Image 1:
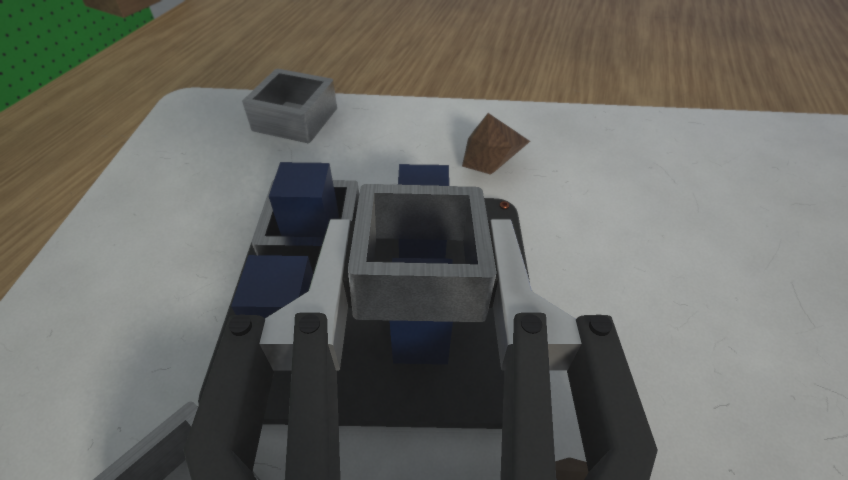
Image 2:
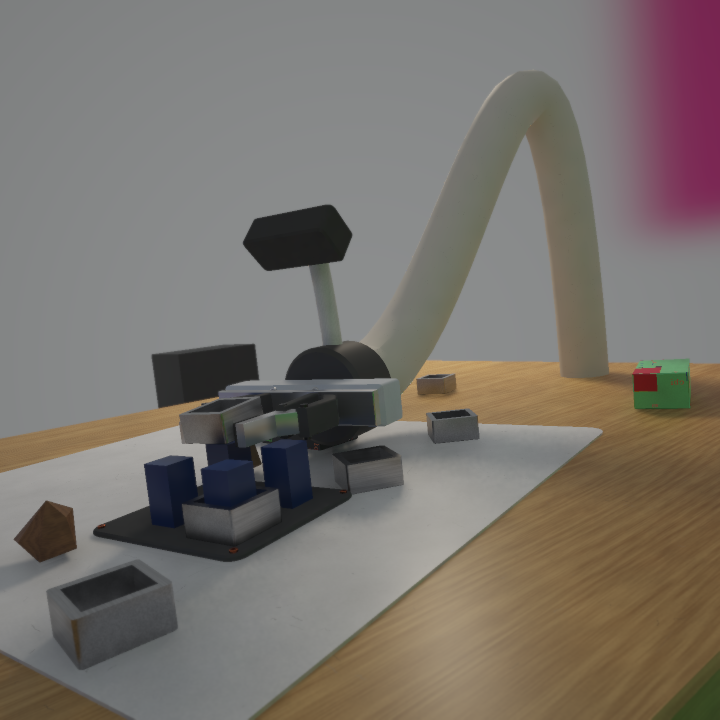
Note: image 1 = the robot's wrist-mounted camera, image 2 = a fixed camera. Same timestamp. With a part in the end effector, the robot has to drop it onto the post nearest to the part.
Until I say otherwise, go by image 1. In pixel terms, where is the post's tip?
x=421, y=282

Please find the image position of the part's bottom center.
x=419, y=271

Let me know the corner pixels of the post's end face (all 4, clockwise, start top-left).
x=392, y=257, x=452, y=258, x=454, y=310, x=388, y=309

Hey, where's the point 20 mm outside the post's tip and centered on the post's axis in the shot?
x=422, y=235

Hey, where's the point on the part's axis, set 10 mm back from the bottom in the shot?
x=421, y=245

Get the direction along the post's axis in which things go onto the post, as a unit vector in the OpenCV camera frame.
[-0.01, 0.66, 0.75]

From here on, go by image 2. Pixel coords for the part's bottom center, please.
x=226, y=434

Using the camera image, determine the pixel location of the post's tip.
x=227, y=440

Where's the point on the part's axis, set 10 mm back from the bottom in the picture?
x=222, y=417

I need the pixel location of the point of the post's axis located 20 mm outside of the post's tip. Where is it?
x=222, y=406

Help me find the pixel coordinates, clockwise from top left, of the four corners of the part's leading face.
x=184, y=443, x=225, y=425, x=267, y=424, x=227, y=444

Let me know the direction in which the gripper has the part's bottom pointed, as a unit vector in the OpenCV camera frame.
[0.18, 0.97, 0.16]

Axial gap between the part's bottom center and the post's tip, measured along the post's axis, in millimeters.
4 mm

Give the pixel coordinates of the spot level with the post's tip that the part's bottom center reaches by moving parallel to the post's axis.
x=227, y=441

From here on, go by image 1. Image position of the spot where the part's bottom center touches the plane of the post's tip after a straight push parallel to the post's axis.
x=419, y=280

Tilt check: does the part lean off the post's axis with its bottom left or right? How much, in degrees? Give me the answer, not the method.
1.5° left

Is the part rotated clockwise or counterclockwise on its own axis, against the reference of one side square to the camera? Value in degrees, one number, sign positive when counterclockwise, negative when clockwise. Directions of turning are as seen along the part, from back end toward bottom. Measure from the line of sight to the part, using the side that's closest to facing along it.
2.2

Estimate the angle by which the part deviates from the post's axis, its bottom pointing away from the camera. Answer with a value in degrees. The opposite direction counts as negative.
-5.8

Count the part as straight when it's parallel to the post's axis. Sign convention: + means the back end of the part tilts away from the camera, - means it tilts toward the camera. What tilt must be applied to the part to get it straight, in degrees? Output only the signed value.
-5.8

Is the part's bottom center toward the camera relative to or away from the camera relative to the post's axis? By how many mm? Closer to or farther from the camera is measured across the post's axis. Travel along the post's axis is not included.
1 mm away

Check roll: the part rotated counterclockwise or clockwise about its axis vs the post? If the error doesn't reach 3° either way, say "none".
none

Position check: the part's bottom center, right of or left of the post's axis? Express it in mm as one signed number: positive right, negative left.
-1
